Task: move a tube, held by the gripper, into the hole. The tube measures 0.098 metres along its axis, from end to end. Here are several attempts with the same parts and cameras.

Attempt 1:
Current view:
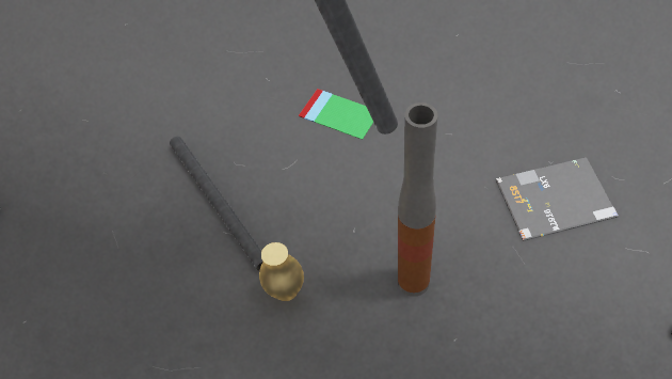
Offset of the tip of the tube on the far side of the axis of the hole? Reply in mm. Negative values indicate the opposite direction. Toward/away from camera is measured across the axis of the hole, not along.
-6
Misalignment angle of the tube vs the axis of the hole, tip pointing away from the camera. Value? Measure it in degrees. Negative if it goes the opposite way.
7
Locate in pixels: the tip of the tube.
(387, 124)
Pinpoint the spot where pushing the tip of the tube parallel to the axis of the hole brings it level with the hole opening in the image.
(387, 127)
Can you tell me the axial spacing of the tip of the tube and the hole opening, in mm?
1 mm

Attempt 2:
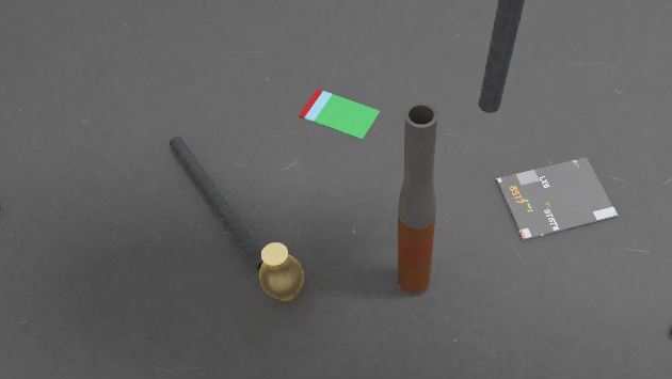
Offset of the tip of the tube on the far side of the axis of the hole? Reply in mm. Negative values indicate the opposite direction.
7
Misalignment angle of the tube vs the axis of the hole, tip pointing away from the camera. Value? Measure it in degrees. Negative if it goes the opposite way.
2
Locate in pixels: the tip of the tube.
(489, 104)
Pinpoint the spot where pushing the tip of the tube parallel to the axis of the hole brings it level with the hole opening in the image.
(489, 105)
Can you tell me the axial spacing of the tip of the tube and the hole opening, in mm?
0 mm

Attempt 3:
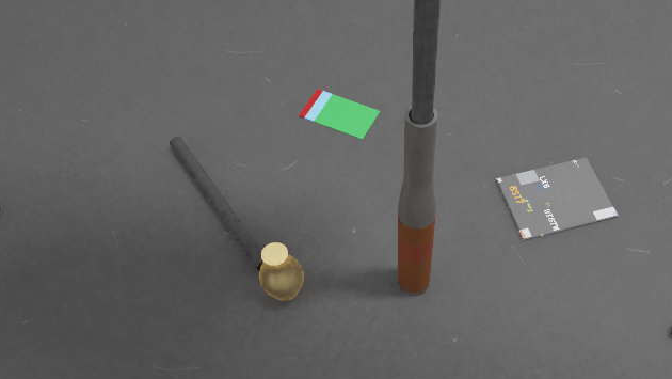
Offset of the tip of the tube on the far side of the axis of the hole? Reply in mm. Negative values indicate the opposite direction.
0
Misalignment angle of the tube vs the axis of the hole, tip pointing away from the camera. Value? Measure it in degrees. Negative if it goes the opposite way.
0
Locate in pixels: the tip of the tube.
(422, 115)
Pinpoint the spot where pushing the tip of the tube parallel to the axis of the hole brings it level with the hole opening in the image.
(422, 116)
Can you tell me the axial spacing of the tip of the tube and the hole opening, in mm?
0 mm

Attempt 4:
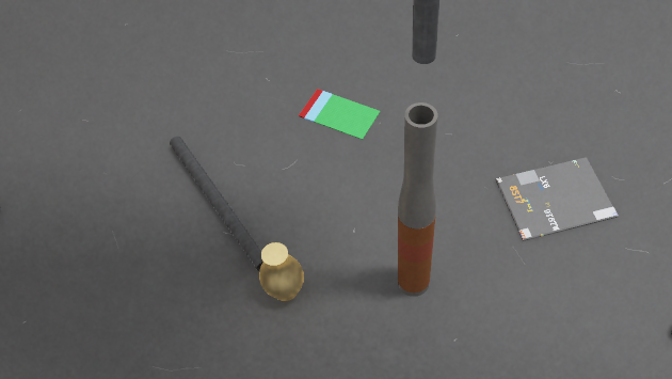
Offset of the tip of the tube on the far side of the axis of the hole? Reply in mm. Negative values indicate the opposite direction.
0
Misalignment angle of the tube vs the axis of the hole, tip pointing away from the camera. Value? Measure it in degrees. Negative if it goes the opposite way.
0
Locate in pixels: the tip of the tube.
(423, 55)
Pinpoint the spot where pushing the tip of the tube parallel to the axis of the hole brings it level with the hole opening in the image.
(421, 114)
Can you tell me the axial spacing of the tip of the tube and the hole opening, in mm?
26 mm

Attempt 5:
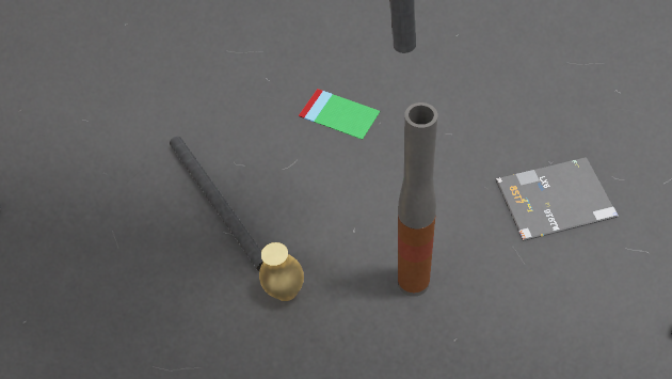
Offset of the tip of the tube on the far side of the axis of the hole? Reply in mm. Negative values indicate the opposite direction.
11
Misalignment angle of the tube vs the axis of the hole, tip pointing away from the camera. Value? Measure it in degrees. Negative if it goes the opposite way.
1
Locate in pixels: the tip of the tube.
(404, 44)
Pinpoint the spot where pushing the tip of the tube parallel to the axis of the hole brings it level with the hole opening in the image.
(404, 90)
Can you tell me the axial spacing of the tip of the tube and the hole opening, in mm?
20 mm

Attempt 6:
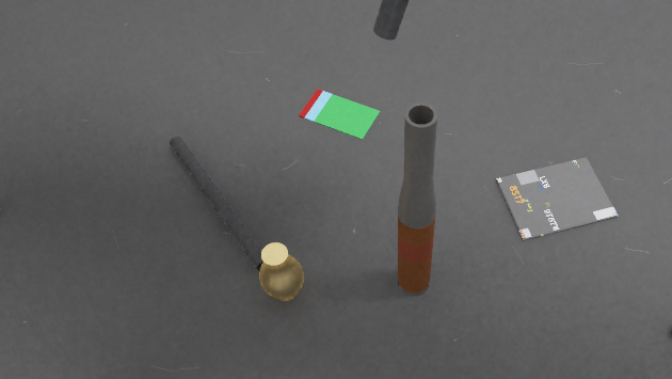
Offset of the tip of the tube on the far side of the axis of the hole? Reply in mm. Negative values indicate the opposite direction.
5
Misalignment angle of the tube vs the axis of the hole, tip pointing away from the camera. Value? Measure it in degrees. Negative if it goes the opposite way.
-11
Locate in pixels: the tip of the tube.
(384, 32)
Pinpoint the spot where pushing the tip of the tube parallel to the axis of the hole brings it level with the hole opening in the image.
(386, 102)
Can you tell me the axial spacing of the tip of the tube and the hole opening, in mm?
29 mm

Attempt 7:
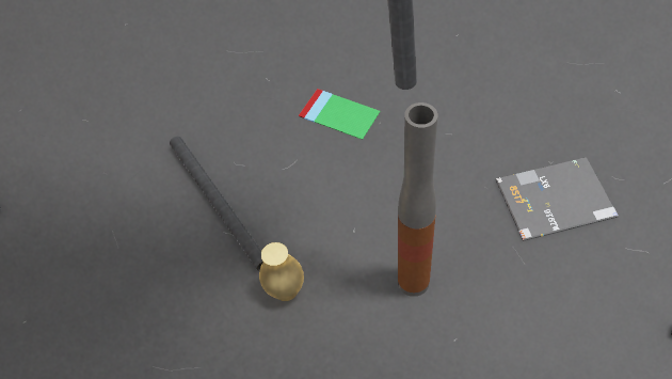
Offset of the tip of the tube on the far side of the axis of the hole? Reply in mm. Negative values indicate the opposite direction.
9
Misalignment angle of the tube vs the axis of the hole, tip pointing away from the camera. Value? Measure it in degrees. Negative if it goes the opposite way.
2
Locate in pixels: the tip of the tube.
(406, 81)
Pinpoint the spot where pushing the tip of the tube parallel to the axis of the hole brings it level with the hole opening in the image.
(405, 95)
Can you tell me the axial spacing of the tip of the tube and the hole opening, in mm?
6 mm
